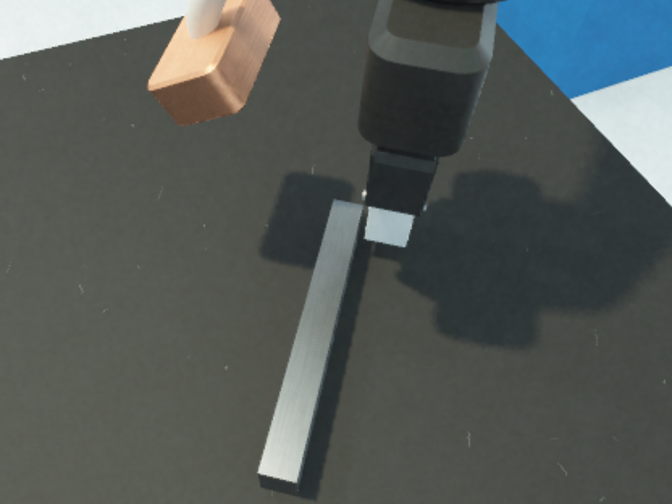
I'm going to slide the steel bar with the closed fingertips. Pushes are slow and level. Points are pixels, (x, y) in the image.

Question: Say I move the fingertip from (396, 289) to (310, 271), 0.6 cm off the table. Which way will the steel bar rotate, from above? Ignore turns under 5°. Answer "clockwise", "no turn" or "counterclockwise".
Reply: counterclockwise

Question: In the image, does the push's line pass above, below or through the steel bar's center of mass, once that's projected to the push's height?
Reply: Above it

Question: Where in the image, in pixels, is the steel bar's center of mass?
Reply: (316, 332)

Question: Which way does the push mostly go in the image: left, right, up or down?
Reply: left
